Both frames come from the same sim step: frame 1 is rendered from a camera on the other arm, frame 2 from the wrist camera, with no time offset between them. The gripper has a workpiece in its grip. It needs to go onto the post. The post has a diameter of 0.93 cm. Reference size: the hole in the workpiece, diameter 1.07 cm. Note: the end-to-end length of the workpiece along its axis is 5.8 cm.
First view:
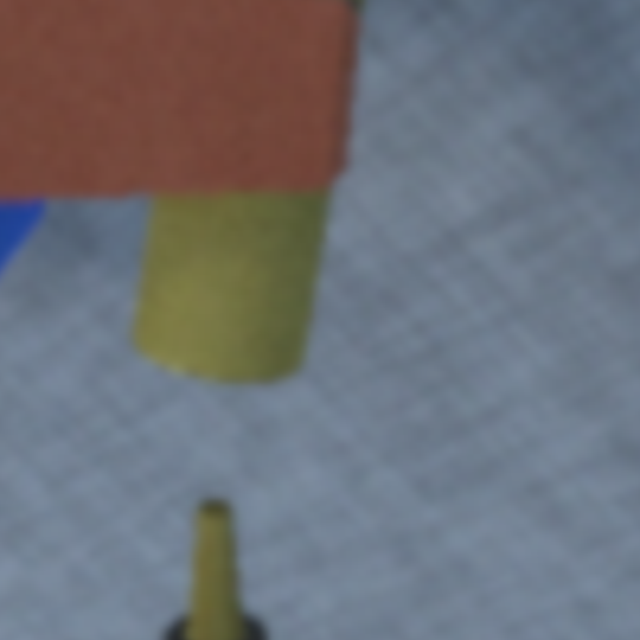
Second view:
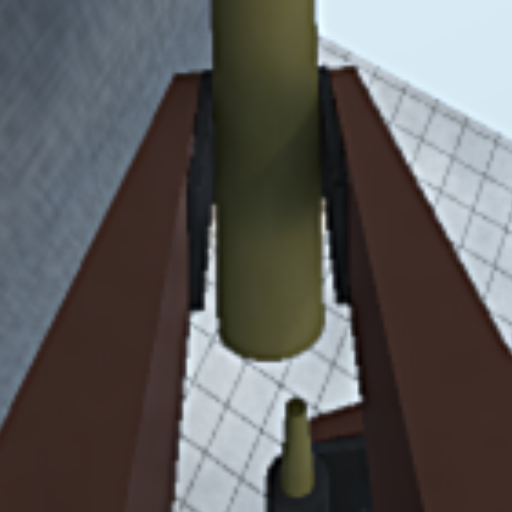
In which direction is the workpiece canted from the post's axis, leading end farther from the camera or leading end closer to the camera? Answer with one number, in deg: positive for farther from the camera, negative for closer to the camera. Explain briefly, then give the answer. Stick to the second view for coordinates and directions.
If it were straight, the workpiece would be seen about 48° from end-on
It's seen about 57° from end-on
Its back end leans 57 - 48 = 9° farther from the camera, so its leading end points closer to the camera
Answer: -9
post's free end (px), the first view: (214, 506)
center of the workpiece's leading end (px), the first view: (217, 351)
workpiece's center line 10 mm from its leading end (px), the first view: (236, 230)
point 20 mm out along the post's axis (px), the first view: (211, 259)
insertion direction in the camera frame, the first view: [0.01, 1.00, 0.09]
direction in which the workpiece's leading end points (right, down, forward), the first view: [-0.16, 0.98, 0.08]
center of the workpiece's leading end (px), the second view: (271, 325)
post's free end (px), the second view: (295, 406)
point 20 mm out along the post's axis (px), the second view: (293, 266)
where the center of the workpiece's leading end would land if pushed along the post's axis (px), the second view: (272, 405)
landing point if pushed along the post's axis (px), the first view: (218, 489)
